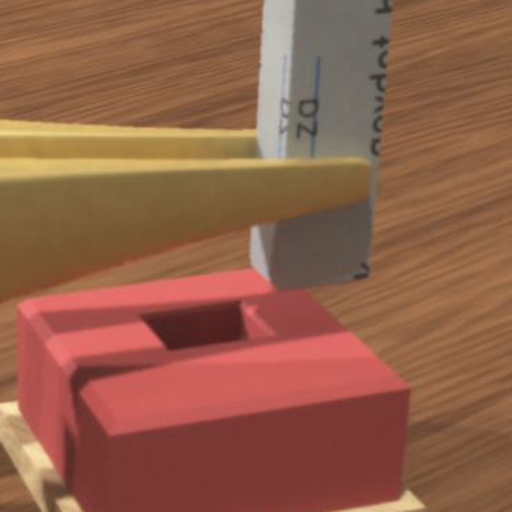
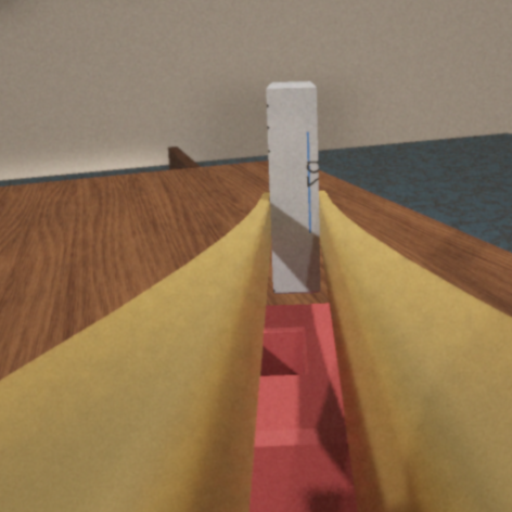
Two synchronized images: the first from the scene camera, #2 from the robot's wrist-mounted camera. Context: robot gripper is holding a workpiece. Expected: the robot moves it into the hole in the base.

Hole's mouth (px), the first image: [206, 324]
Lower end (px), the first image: [308, 274]
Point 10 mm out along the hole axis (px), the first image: [208, 270]
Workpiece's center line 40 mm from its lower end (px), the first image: [324, 41]
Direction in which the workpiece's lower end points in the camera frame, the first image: [0.01, 0.89, 0.45]
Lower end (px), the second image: [296, 281]
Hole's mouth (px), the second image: [274, 349]
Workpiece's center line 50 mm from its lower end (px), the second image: [291, 85]
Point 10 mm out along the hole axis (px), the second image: [272, 308]
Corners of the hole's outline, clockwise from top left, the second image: [248, 330], [301, 328], [304, 372], [242, 374]
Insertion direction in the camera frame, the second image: [0.03, 0.99, 0.14]
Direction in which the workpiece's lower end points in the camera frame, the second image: [0.03, 0.99, 0.14]
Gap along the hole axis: 9.6 mm
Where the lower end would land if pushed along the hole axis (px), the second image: [297, 316]
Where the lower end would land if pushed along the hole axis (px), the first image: [304, 326]
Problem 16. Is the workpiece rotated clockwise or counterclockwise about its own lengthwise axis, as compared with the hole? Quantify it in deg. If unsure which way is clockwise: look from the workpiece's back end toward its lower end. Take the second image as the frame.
Clockwise, 0.8°
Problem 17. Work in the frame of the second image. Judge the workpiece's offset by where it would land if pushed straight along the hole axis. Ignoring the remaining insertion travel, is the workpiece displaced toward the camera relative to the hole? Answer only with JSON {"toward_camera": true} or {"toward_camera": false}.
{"toward_camera": false}
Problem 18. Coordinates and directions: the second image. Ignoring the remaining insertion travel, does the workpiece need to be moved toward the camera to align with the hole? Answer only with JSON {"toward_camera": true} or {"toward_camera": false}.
{"toward_camera": true}
